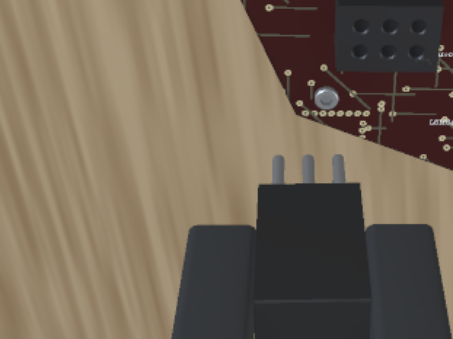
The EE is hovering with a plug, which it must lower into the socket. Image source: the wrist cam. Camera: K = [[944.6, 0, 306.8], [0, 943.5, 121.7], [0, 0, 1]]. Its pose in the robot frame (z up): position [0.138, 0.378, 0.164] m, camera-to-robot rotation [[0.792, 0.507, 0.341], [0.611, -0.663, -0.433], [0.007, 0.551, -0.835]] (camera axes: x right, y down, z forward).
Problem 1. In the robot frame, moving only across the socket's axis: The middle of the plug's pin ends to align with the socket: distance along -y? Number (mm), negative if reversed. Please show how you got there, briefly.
Move right ≈ 15.9 mm, along [0.73, 0.68, 0.00]
Move to the far side ≈ -15.0 mm, along [0.68, -0.73, 0.00]
y: 15.9 × 0.68 + -15.0 × -0.73 = 21.8 mm
Final answer: -21.8
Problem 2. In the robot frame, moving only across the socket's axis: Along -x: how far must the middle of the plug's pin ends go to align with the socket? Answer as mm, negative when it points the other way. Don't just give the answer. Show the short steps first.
Move right ≈ 15.9 mm, along [0.73, 0.68, 0.00]
Move to the far side ≈ -15.0 mm, along [0.68, -0.73, 0.00]
x: 15.9 × 0.73 + -15.0 × 0.68 = 1.4 mm
Final answer: -1.4
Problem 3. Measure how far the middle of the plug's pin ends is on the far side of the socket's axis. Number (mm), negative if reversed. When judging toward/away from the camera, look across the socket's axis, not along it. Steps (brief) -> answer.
Leading end at (308, 171), socket at (388, 39)
Gap along the axis ≈ 17.1 mm
Pushed straight in, it lands at (307, 117)
Its miss has a component of 70.3 px to the far side
Scale that way ≈ 4.69 px/mm
Offset = 70.3 / 4.69 = 15.0 mm
Final answer: 15.0
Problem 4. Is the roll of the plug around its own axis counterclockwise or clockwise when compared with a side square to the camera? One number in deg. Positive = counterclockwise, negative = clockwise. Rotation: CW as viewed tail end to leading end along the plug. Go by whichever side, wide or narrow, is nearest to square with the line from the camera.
-1
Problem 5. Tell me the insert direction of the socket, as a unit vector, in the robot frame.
[0.00, 0.00, -1.00]
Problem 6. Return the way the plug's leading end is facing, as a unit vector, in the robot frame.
[-0.01, -0.01, -1.00]
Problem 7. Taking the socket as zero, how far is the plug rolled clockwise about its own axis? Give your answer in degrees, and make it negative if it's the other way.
-1
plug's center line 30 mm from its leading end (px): (311, 293)
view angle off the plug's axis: 36°
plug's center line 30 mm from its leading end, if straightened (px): (309, 293)
